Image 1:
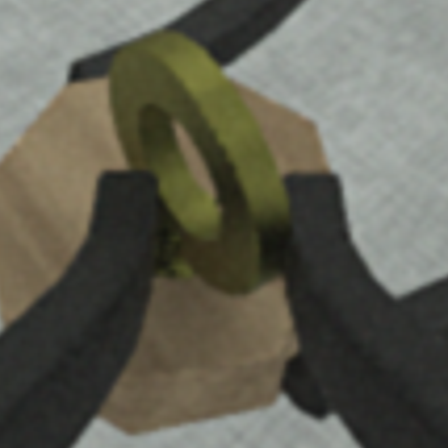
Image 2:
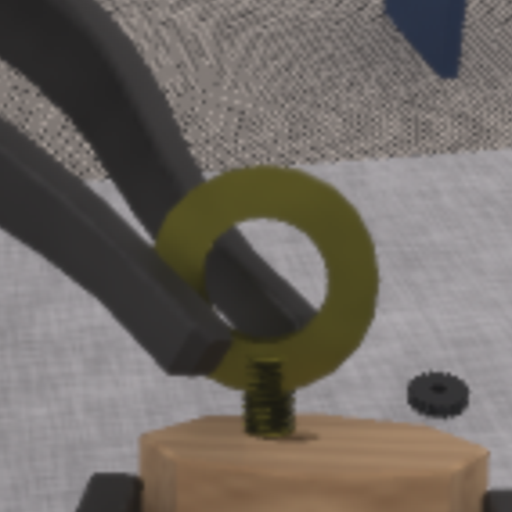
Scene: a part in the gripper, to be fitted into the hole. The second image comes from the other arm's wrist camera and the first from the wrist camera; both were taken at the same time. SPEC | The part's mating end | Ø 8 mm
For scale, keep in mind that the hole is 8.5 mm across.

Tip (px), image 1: (177, 254)
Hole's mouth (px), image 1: (165, 244)
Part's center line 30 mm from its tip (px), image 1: (202, 128)
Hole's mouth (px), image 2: (285, 435)
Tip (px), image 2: (269, 431)
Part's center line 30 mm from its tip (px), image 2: (263, 225)
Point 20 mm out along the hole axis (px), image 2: (291, 298)
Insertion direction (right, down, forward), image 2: [-0.04, 0.99, 0.11]
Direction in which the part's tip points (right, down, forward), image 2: [0.02, 0.98, 0.20]
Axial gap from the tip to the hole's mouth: 1 mm
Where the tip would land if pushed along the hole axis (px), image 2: (269, 435)
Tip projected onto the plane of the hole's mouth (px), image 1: (177, 256)
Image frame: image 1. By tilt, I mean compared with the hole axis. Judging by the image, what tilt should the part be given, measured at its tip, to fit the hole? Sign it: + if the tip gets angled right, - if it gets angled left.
6.3°
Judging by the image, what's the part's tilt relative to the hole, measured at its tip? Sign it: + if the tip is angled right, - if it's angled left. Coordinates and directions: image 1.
-6.3°
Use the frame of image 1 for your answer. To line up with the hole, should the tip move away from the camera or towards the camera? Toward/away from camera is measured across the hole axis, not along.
Away
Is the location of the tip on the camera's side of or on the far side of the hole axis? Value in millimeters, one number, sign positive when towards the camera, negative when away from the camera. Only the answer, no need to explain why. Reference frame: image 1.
+2
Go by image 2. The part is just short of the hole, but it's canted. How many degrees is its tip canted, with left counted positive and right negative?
-3.7°
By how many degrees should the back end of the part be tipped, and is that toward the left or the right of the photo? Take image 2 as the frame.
3.7°, toward the right.
